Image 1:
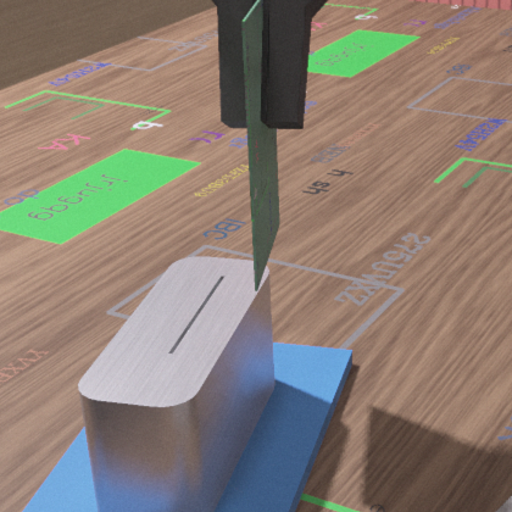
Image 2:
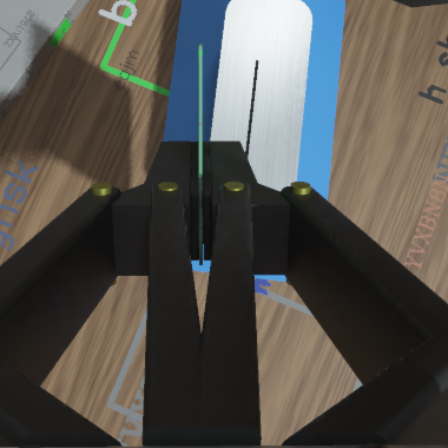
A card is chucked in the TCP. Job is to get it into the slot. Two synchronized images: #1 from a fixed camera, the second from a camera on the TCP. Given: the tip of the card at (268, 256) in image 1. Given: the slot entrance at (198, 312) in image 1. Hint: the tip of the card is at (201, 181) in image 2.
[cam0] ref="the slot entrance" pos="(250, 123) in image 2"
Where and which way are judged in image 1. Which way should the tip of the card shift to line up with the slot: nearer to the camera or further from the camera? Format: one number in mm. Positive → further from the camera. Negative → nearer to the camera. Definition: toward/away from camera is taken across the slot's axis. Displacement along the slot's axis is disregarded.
-20.3

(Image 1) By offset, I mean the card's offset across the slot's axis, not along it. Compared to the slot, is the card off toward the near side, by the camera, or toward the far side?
Toward the far side, 20.3 mm.

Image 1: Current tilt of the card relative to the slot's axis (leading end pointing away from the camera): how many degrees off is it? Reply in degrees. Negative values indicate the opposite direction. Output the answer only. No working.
-1

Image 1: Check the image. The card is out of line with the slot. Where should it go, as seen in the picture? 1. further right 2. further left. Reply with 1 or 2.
2

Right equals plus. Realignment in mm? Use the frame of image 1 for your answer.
-24.8 mm

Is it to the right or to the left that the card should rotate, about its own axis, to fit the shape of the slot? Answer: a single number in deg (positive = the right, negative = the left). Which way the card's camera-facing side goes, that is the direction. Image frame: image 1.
-7

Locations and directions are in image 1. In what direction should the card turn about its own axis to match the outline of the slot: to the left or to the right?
left
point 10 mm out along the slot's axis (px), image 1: (196, 285)
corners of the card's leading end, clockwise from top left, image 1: (276, 227), (279, 227), (258, 289), (255, 289)
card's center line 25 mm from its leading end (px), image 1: (265, 188)
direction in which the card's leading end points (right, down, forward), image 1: [0.02, 0.88, 0.48]
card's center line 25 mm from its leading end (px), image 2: (201, 175)
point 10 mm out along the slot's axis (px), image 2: (252, 118)
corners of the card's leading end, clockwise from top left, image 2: (200, 116), (202, 116), (202, 247), (200, 247)
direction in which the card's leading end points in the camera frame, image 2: [0.00, 0.13, 0.99]
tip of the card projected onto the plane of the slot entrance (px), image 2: (201, 183)
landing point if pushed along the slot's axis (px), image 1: (269, 280)
